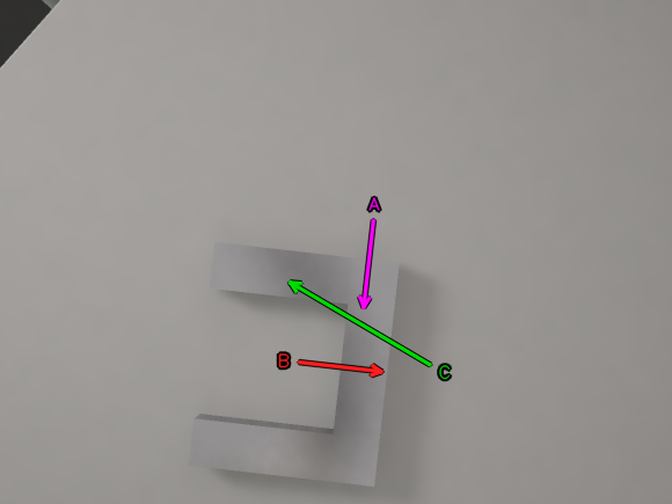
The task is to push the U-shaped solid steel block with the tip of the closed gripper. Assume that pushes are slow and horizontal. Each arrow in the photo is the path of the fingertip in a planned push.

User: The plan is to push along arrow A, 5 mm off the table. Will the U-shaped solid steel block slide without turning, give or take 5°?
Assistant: No.
